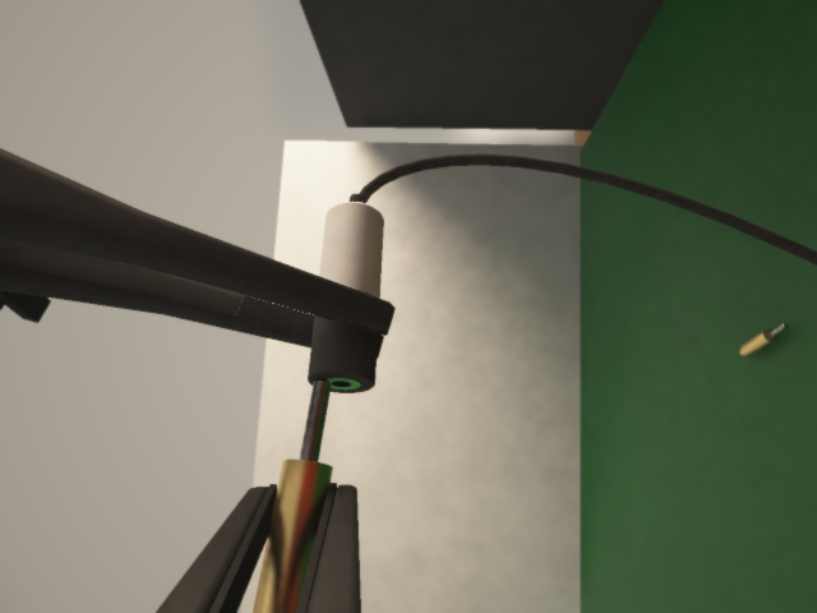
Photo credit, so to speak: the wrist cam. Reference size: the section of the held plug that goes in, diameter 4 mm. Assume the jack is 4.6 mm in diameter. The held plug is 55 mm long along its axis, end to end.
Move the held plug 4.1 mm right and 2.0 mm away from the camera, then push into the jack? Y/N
No. Tilt the held plug's back end 4.3° right, pivoting on its leading end. Then make that move, and slide it straight in.
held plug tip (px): (323,381)
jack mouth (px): (341,383)
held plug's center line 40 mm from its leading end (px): (286,584)
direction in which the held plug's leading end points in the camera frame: [0.10, -0.89, 0.44]
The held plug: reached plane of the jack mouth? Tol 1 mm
yes
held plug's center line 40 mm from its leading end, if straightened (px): (302,585)
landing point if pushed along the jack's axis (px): (323,379)
